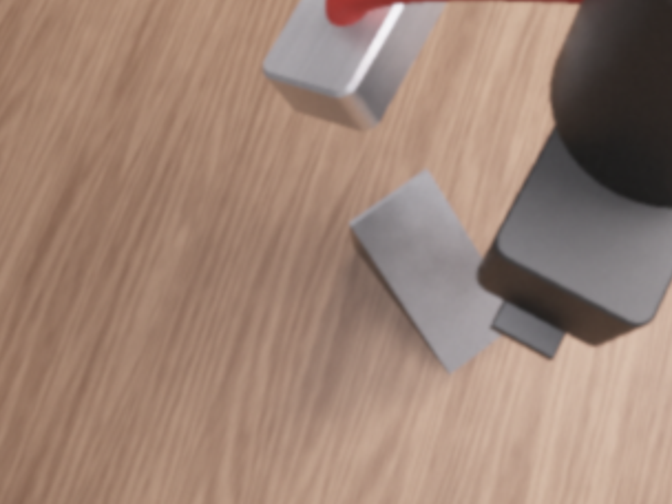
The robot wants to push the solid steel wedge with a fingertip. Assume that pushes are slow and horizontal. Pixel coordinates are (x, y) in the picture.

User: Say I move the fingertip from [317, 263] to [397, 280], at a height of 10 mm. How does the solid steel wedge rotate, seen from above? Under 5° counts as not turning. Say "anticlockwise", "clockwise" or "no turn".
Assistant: anticlockwise
